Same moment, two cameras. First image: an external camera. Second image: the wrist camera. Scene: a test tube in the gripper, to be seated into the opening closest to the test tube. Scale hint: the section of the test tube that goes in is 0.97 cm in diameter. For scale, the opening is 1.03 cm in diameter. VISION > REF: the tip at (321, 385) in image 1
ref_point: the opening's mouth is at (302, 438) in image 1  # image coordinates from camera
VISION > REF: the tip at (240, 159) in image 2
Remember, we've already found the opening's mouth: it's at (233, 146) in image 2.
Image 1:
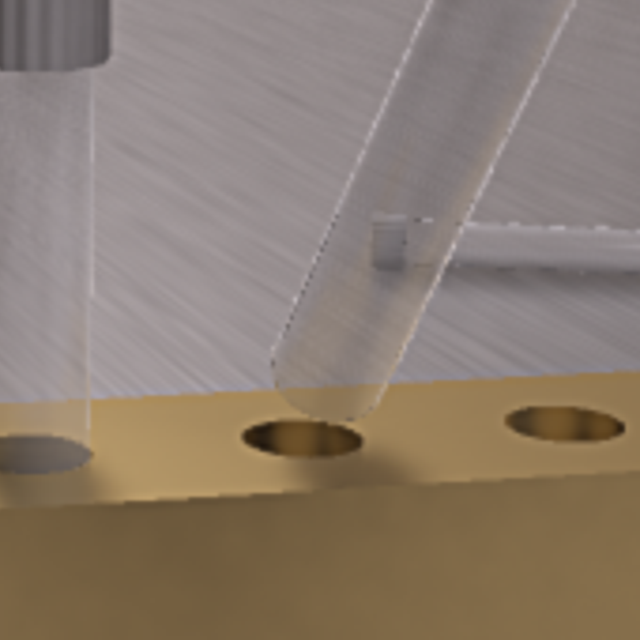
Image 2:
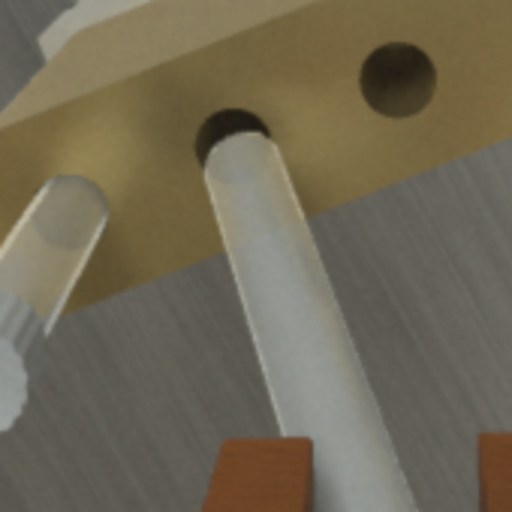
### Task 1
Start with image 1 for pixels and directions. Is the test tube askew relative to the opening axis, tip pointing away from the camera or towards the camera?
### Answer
away
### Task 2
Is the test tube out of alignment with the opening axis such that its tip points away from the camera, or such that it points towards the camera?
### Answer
away
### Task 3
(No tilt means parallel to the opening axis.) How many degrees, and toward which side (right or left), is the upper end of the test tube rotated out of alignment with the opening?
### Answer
18° to the right
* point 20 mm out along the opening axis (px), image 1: (310, 206)
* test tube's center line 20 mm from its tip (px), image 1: (405, 205)
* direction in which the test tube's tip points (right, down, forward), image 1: [-0.26, 0.74, 0.62]
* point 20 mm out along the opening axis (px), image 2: (213, 210)
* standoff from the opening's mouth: 4.8 mm
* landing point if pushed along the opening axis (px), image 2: (244, 146)
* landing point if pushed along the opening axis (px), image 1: (319, 439)
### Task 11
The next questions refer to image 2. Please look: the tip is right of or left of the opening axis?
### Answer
right
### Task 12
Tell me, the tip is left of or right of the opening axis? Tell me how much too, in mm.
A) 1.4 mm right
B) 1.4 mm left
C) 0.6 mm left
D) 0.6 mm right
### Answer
A
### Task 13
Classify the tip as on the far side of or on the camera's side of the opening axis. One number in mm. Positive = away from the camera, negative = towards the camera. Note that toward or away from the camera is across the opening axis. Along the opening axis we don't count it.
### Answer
-0.4
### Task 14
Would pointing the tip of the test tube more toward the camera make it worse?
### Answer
Yes
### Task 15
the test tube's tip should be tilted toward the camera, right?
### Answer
no
